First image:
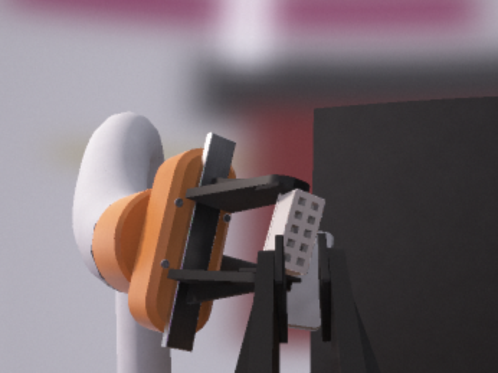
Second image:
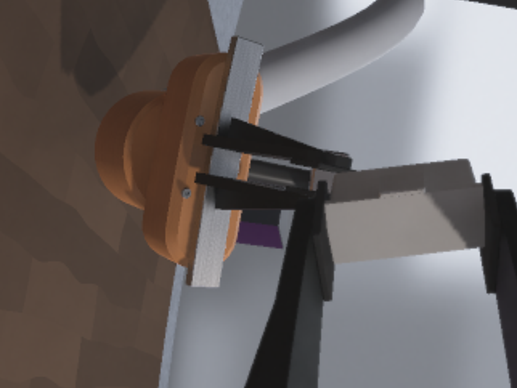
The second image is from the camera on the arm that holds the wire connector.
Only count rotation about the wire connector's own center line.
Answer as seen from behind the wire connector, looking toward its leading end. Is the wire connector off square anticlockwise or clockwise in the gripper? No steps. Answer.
Anticlockwise
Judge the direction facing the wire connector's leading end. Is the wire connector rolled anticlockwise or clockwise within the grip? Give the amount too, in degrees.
Clockwise, 4°
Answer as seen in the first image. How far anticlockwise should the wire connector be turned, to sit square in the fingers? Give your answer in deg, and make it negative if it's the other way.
4
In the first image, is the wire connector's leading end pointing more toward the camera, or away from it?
Toward
